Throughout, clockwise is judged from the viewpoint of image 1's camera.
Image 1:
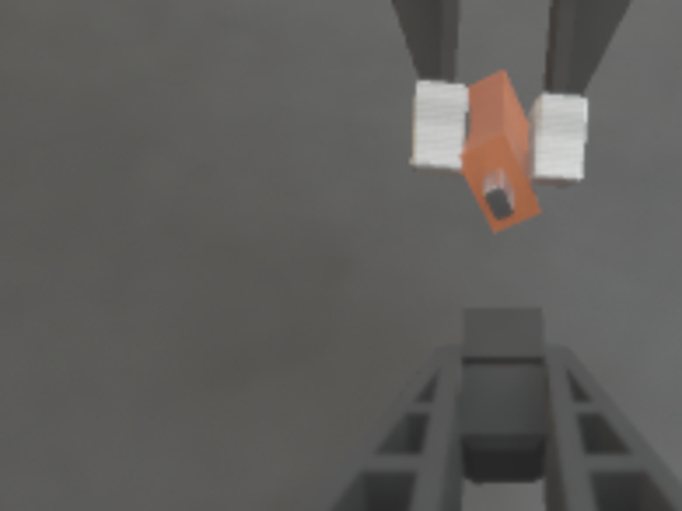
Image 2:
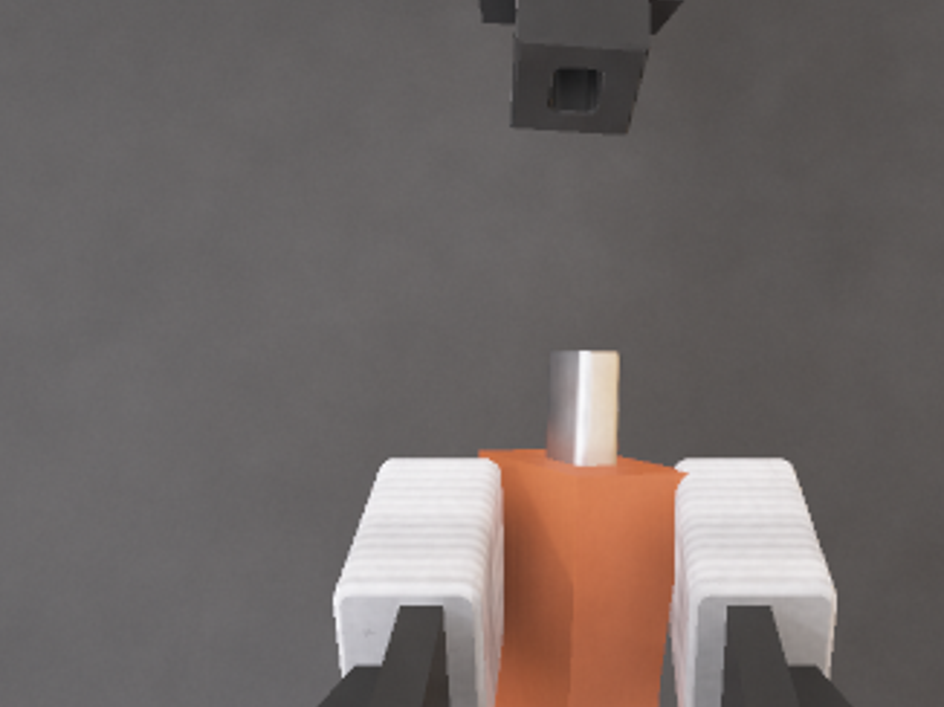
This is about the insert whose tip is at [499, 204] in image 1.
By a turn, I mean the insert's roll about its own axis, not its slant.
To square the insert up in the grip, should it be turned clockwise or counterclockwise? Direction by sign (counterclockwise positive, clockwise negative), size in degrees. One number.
-31
